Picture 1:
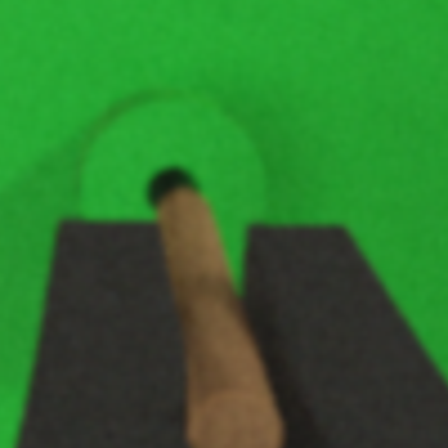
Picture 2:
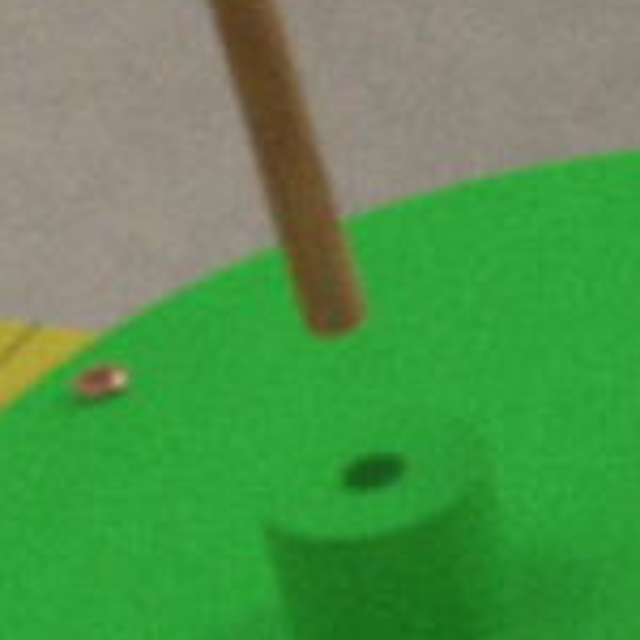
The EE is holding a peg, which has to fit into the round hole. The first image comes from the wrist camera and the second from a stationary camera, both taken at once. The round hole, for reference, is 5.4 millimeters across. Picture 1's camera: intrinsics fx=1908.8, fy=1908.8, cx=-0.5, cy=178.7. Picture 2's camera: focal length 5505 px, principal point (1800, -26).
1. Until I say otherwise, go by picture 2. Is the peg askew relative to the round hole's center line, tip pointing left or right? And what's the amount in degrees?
Right, 2 degrees
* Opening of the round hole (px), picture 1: (172, 193)
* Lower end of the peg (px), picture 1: (184, 217)
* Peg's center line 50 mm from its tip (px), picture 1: (213, 343)
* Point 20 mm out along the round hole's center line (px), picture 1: (188, 228)
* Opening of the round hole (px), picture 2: (371, 471)
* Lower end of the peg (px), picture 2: (336, 323)
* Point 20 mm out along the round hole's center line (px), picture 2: (319, 259)
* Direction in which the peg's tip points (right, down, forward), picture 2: [0.11, 0.87, 0.49]
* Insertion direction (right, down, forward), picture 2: [0.08, 0.87, 0.48]
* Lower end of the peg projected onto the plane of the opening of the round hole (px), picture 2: (372, 471)
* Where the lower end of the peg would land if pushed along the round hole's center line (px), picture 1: (173, 193)
